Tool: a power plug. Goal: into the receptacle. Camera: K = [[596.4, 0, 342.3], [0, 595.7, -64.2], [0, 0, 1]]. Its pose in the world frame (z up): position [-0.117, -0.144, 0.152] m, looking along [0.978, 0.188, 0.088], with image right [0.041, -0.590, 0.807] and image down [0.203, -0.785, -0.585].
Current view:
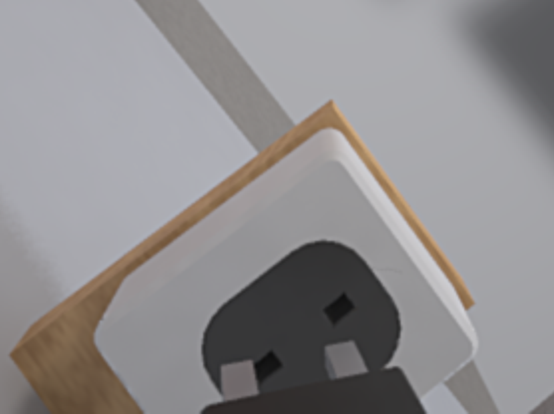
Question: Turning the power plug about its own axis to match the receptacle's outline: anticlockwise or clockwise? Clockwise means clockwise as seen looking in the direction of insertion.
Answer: Anticlockwise
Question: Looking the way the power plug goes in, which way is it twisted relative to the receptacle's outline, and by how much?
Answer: Clockwise, 35°
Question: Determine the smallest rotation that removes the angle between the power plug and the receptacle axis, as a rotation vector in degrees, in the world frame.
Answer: [2, -9, -6]
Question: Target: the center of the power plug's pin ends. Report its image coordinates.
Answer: [288, 361]
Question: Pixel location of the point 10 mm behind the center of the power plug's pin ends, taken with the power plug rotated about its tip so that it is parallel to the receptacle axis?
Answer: [287, 395]
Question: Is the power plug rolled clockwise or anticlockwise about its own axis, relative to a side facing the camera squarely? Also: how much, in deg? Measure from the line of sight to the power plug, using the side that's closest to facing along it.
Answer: Clockwise, 15 deg
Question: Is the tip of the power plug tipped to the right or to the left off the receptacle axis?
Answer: Left
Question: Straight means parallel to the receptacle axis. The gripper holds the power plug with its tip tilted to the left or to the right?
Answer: The tip is tilted to the left.
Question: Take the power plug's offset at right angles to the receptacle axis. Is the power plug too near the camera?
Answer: Yes
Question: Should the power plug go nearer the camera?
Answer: No
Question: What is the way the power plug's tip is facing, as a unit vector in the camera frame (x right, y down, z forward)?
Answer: [-0.26, 0.06, 0.96]
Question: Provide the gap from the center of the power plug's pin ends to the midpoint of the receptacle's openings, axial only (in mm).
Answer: 19.0 mm
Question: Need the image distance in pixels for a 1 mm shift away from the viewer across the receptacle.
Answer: 4.2
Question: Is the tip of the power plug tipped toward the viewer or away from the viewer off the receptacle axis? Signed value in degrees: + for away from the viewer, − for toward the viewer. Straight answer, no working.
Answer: 1
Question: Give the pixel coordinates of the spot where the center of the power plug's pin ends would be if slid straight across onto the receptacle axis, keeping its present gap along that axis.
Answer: [302, 394]
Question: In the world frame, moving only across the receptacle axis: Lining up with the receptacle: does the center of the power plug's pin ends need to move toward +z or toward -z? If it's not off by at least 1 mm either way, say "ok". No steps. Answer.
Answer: -z
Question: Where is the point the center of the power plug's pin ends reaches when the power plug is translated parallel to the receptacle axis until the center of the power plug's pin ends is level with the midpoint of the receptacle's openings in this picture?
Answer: [290, 310]
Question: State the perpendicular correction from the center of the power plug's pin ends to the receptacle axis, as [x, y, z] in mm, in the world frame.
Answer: [1.4, -7.2, -1.6]
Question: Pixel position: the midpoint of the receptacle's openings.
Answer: [302, 338]
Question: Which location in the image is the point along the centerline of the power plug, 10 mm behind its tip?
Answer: [297, 393]
